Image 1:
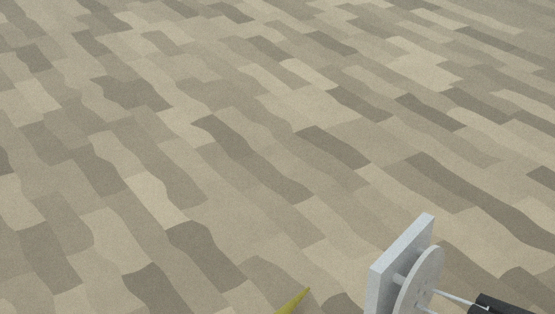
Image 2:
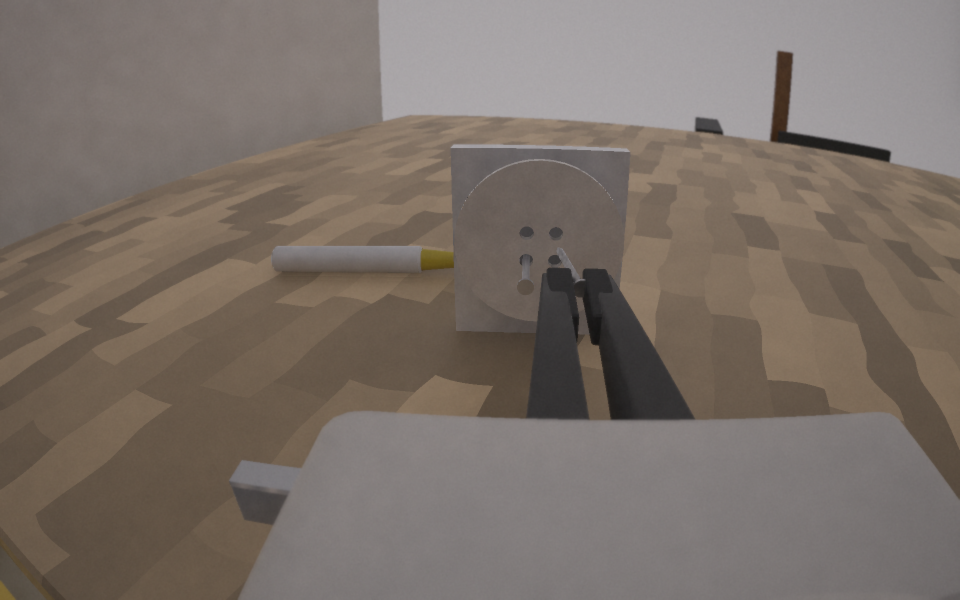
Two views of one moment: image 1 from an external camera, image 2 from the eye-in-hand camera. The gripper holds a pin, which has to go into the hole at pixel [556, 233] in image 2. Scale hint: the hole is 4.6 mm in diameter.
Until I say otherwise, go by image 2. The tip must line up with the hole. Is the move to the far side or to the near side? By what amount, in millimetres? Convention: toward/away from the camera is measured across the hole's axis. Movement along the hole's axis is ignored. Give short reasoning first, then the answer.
Image 2: tip at (557, 247), hole at (556, 233)
Image 1: tip at (429, 288), hole at (426, 282)
Let g be the gap along the axis, d the offset away from image 2's camera, and s the offset to the right in image 2
s ≈ -0.1 mm
In image 2 it looks 4.5 mm out along the axis: 0.32 g + 0.95 d = 4.5
In image 1 it looks 2.9 mm out along the axis: 0.97 g + 0.21 d + 0.15 s = 2.9
Solving: g = 2.1 mm, d = 4.0 mm
Final answer: near side, 4.0 mm

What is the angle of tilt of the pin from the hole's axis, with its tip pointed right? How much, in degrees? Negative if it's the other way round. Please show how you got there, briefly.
Tip at (557, 247)
30 mm back along its center line: (579, 285)
If it were straight, that would be at (562, 285)
The difference has a component of 16.6 px right
At about 3.7 px/mm, that's 16.6 / 3.7 = 4.5 mm
Its back end leans asin(4.5 / 30) = 9° that way, so its tip points left
Final answer: -9

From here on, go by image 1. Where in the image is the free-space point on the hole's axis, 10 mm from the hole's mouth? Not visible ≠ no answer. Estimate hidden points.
(442, 290)

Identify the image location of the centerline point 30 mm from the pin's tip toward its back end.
(483, 308)

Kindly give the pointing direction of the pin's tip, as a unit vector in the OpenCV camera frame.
[-0.87, -0.28, 0.41]

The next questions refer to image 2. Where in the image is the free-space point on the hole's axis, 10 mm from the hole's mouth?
(557, 244)

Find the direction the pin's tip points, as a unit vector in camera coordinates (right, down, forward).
[-0.06, -0.41, 0.91]

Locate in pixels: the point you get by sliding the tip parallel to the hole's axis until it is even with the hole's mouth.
(557, 245)

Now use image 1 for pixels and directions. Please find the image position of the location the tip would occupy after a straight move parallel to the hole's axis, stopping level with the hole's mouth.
(425, 287)
